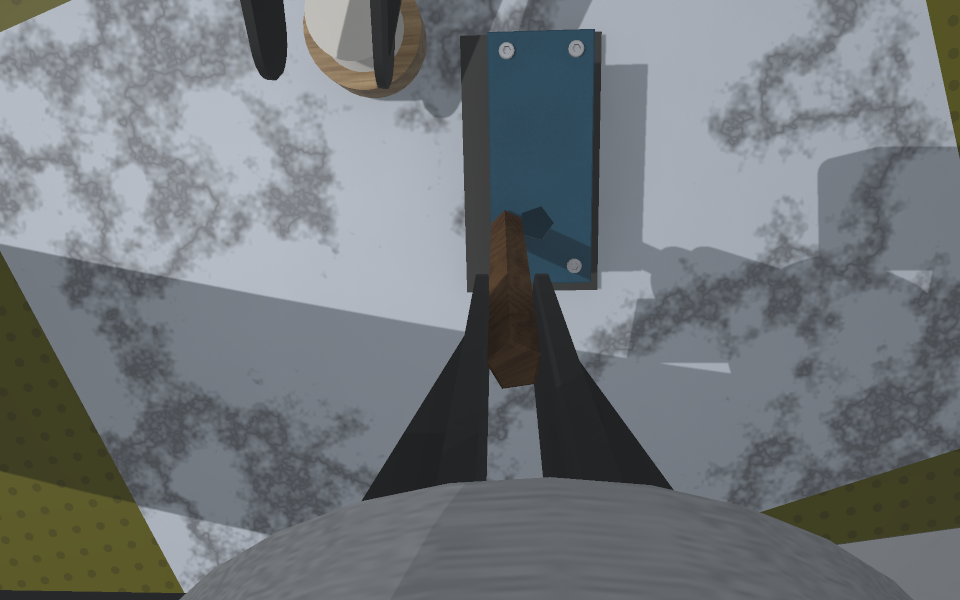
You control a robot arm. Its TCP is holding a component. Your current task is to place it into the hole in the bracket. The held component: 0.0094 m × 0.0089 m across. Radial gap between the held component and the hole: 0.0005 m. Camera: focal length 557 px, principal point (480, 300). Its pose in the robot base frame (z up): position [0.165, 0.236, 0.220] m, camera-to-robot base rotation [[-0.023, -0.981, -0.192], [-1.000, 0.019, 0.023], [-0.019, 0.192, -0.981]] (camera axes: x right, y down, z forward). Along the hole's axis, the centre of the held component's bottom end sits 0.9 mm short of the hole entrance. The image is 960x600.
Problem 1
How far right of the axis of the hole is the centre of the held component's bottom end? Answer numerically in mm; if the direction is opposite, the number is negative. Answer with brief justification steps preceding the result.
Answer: Tip at (507, 225), hole at (536, 223)
Gap along the axis ≈ 0.9 mm
Pushed straight in, it lands at (507, 224)
Its miss has a component of 29.0 px left
Scale that way ≈ 3.24 px/mm
Offset = 29.0 / 3.24 = 9.0 mm
So: -9.0
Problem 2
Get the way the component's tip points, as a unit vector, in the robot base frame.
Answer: [0.21, -0.02, -0.98]
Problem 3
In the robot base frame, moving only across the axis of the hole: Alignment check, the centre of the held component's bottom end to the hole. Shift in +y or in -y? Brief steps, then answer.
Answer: Move right ≈ 9.0 mm, along [-0.02, -1.00, 0.00]
Move down in the image ≈ -0.5 mm, along [-1.00, 0.02, 0.00]
y: 9.0 × -1.0 + -0.5 × 0.02 = -9.0 mm
So: -y
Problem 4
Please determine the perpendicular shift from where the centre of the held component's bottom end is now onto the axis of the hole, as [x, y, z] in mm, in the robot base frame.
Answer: [0.2, -9.0, 0.0]
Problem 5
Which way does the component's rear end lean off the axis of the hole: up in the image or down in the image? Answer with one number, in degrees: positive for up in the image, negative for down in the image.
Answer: -12
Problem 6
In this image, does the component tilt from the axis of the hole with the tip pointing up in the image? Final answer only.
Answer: yes
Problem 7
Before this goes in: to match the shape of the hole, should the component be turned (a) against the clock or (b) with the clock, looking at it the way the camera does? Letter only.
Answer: b
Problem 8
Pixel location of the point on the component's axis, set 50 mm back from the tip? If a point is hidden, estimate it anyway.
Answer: (510, 284)
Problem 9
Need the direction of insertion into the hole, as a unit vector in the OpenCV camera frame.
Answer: [0.02, -0.19, 0.98]
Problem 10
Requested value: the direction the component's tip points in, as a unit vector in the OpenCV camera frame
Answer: [0.03, -0.39, 0.92]
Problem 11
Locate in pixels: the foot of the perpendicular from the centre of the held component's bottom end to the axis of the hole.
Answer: (536, 223)
